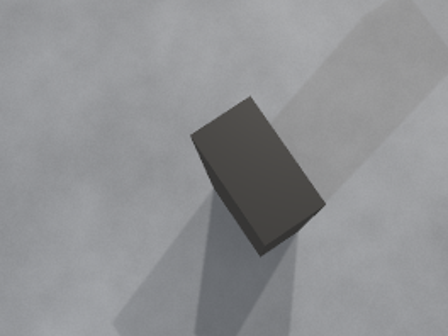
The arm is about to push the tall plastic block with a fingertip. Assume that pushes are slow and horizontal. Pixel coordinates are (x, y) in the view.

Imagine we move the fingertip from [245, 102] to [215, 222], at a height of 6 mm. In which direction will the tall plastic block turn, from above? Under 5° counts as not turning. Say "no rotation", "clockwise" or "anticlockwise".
anticlockwise
